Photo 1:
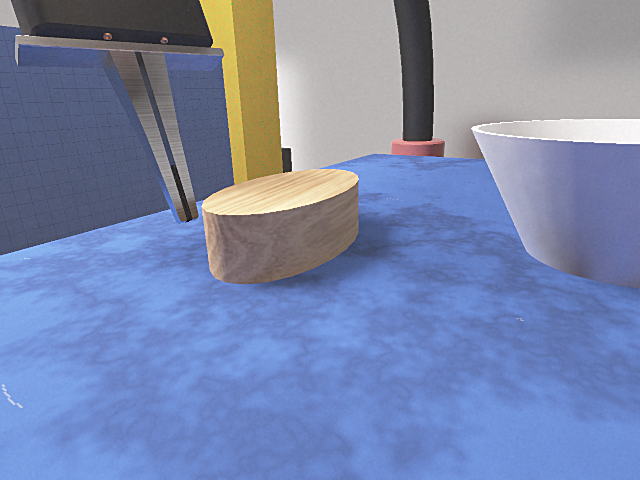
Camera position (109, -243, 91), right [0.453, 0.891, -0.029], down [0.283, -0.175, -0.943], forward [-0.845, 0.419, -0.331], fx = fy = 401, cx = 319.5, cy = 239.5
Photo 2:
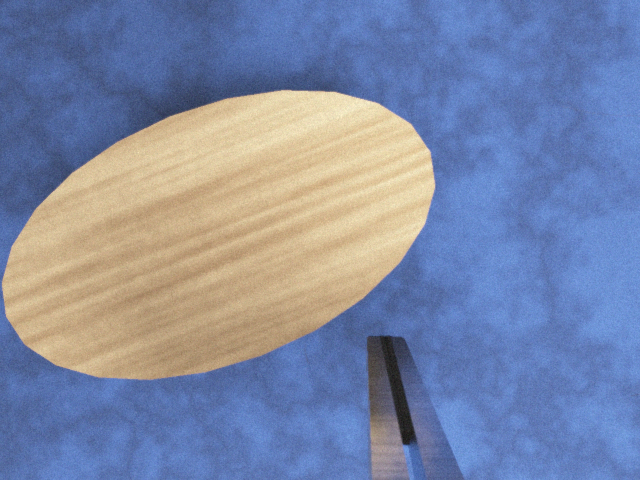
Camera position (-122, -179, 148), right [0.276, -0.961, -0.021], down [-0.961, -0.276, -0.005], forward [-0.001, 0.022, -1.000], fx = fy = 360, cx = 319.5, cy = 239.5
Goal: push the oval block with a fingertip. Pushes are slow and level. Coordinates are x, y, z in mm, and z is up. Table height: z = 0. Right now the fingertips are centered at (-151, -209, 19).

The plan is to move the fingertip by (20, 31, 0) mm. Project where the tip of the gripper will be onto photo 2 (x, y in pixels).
(315, 262)

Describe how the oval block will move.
It slides, and turns counterclockwise by about 5° (seen from above).
